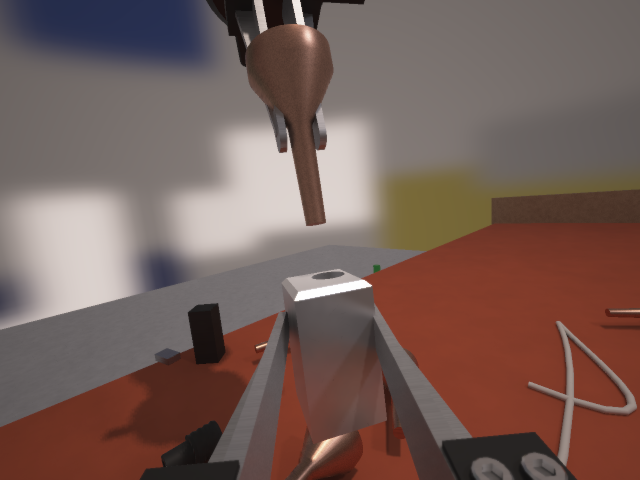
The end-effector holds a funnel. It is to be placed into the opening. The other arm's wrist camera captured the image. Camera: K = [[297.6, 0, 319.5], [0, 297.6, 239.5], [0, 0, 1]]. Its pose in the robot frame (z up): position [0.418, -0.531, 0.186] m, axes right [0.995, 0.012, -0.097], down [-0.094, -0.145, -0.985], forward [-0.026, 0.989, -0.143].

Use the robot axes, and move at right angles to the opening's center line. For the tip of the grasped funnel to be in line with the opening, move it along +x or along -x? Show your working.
Move right ≈ 2.5 mm, along [1.00, 0.03, 0.02]
Move farther from the camera ≈ -2.7 mm, along [-0.03, 1.00, -0.06]
x: 2.5 × 1.0 + -2.7 × -0.03 = 2.6 mm
Final answer: +x
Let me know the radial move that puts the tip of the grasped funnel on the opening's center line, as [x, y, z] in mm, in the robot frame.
[2.6, -2.6, 0.2]
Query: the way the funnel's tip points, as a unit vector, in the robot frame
[0.07, -0.20, -0.98]
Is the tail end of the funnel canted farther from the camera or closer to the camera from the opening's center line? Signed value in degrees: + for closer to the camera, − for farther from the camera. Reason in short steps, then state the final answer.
If it were straight, the funnel would be seen about 88° from end-on
It's seen about 97° from end-on
Its tail end leans 97 - 88 = 9° farther from the camera, so its tip points closer to the camera
Final answer: -9
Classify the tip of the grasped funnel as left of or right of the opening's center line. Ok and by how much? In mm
left, 2.5 mm
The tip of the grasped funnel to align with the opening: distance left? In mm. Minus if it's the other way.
-2.5
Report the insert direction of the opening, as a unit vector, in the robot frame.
[0.03, -0.06, -1.00]
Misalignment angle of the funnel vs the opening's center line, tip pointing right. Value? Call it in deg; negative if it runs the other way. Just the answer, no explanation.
+3
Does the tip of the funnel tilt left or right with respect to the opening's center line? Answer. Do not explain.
right
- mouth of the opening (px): (328, 275)
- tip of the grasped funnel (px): (316, 224)
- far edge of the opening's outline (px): (327, 272)
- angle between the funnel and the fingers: 11°
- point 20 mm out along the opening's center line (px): (322, 232)
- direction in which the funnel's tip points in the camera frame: [0.17, 0.98, -0.06]
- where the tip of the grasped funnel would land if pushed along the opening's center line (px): (322, 274)
